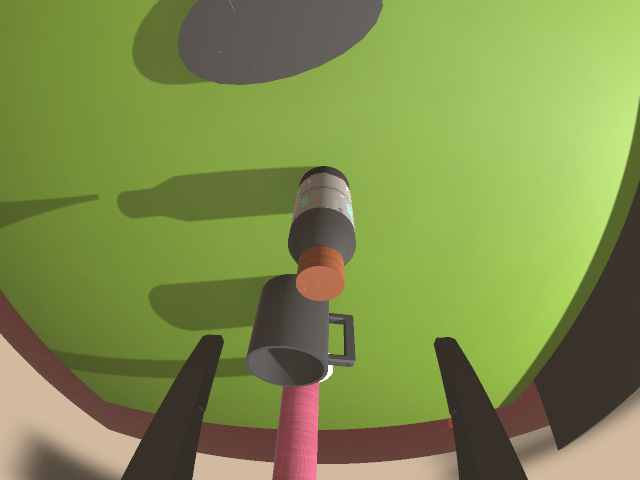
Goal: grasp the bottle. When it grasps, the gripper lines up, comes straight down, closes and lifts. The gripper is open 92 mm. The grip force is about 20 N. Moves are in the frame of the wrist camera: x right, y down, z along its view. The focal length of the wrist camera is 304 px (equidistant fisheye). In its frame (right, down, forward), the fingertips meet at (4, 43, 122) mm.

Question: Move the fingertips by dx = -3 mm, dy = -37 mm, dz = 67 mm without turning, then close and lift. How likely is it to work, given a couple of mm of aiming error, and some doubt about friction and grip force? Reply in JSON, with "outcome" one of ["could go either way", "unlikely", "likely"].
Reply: {"outcome": "could go either way"}

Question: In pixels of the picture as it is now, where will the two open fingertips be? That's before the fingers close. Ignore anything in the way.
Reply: (249, 248) and (394, 250)
